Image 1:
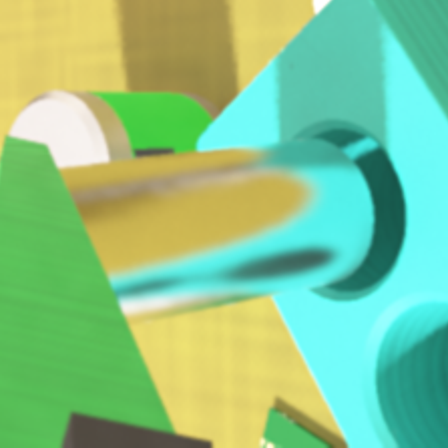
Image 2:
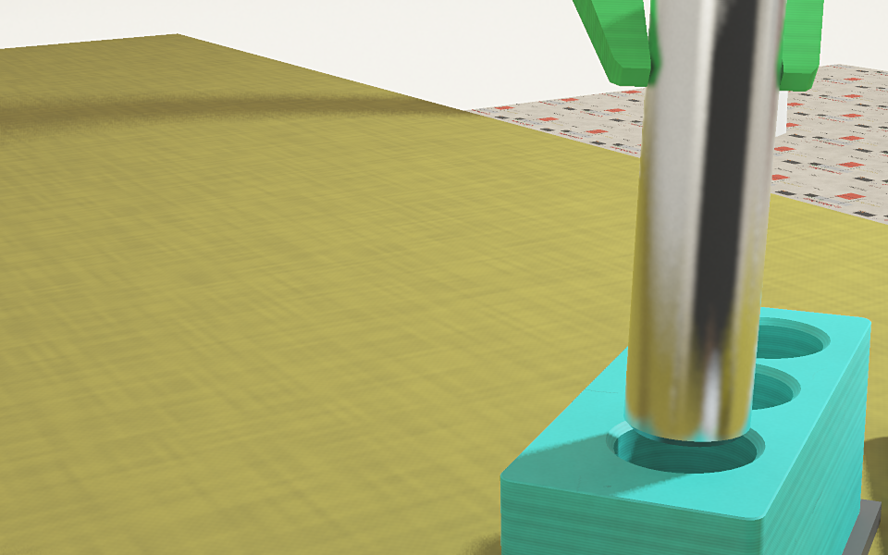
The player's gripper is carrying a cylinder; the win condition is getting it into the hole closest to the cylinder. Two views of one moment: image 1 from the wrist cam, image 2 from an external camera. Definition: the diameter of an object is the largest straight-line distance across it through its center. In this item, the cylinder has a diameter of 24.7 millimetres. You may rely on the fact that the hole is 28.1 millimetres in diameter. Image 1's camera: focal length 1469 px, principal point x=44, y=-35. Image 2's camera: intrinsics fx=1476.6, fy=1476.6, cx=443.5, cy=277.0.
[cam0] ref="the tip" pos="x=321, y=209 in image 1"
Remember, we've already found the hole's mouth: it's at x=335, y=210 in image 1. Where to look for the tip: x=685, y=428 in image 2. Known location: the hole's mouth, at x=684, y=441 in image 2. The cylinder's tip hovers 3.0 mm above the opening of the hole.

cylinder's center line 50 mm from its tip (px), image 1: x=103, y=245
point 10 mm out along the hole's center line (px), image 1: x=296, y=212
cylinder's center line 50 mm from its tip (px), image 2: x=704, y=177
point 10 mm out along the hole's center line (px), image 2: x=686, y=394
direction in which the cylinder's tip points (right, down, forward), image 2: [-0.03, 0.97, 0.23]
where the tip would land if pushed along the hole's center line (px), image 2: x=685, y=442
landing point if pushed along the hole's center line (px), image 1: x=333, y=209
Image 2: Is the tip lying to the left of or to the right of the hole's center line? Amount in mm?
right, 0.1 mm
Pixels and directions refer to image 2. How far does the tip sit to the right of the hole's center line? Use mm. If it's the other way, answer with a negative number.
0.1
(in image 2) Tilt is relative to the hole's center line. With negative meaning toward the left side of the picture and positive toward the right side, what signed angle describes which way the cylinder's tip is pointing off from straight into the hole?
-2.8°
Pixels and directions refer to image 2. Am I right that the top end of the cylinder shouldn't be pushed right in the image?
Yes
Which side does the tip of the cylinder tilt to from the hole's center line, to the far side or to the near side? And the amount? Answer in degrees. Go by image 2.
near side, 3.2 deg
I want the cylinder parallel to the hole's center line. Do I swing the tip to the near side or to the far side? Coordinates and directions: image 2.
far side
